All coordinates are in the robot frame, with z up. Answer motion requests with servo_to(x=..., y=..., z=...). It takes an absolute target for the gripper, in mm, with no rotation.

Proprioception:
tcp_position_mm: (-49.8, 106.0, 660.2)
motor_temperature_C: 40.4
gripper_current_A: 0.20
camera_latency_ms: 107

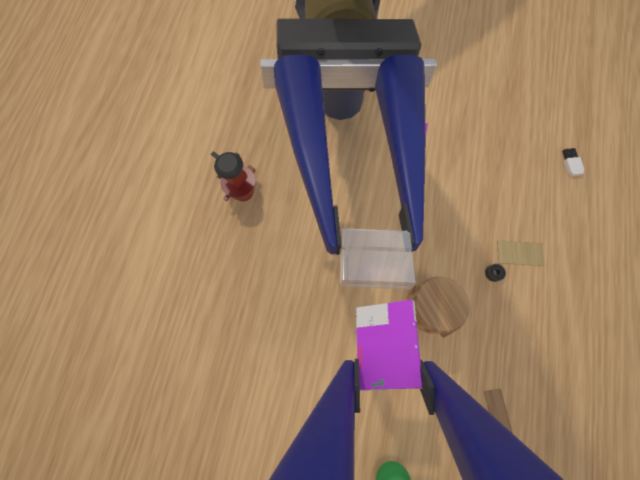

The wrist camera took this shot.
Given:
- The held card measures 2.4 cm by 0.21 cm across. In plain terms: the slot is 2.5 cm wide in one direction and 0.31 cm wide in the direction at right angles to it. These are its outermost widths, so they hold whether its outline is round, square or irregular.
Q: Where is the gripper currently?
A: (-49.8, 106.0, 660.2)
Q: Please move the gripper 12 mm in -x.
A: servo_to(x=-61.8, y=106.0, z=660.2)
